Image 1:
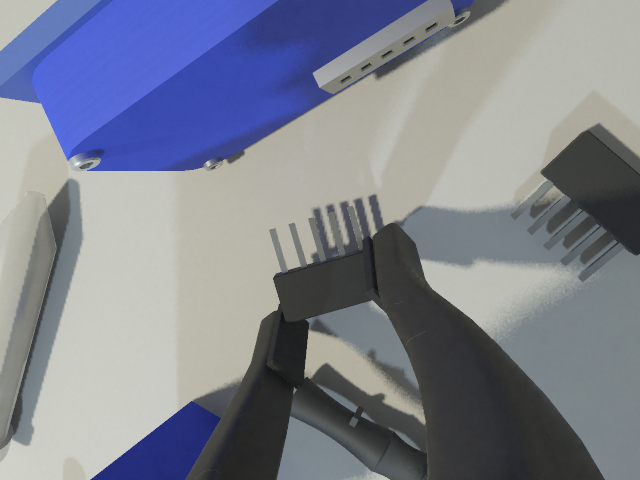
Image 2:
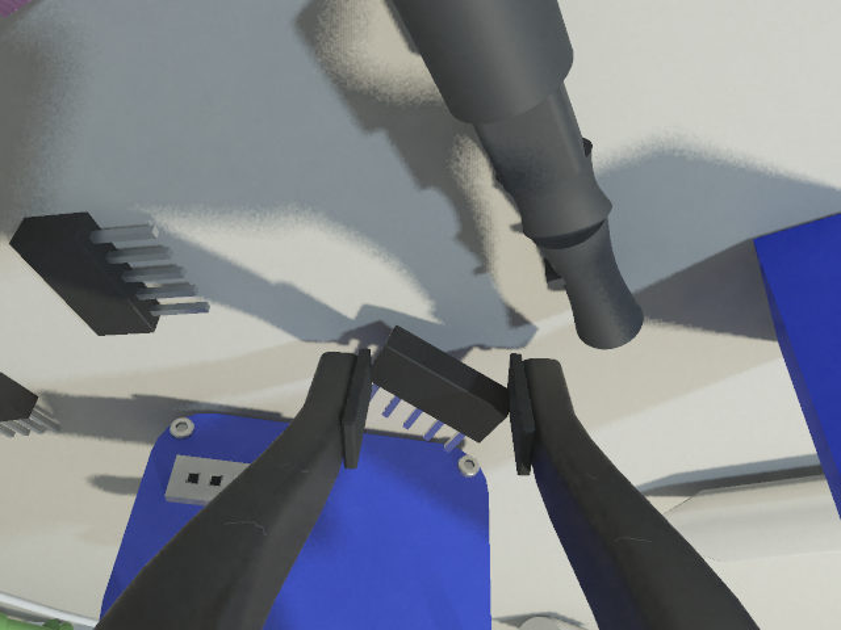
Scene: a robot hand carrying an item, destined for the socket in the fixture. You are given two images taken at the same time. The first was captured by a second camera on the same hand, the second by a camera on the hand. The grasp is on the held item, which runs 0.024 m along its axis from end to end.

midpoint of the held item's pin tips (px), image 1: [311, 217]
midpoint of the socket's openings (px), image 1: [387, 54]
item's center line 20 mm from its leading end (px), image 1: [332, 293]
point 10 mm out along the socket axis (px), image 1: [407, 97]
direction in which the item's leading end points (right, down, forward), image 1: [-0.28, -0.96, -0.08]
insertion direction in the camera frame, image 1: [-0.43, -0.90, 0.02]
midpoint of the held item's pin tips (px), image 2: [406, 425]
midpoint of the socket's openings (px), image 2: [238, 483]
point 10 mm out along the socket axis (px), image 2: [237, 465]
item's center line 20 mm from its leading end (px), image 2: [443, 379]
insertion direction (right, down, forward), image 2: [-0.20, 0.58, 0.79]
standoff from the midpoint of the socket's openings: 23 mm
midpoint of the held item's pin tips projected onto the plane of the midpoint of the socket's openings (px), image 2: [389, 467]
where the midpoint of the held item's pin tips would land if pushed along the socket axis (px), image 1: [272, 135]
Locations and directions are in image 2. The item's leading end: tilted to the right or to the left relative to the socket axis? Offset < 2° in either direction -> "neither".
left
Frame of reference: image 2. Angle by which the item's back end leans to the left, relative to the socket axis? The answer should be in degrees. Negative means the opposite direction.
-10
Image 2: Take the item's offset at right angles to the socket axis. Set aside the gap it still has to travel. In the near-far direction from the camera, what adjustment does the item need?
Move it nearer the camera.
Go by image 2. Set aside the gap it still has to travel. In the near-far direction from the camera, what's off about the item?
It's too far from the camera.
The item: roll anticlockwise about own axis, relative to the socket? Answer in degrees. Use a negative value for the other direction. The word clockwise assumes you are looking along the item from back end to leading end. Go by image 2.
-19
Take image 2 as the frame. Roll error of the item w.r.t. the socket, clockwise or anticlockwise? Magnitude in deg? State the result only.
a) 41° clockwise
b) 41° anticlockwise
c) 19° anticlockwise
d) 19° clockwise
d
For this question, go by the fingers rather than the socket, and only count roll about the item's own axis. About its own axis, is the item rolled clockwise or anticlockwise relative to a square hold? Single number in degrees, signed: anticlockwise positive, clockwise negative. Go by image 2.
-18
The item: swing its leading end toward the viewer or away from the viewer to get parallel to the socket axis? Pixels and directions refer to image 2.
away
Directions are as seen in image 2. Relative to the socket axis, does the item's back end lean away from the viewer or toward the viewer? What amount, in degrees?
away, 3°
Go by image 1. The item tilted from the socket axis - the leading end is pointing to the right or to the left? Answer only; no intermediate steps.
right
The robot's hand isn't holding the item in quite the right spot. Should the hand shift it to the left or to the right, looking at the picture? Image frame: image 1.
It should shift it to the right.
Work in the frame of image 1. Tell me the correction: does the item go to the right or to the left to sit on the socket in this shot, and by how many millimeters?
To the right, 32 millimeters
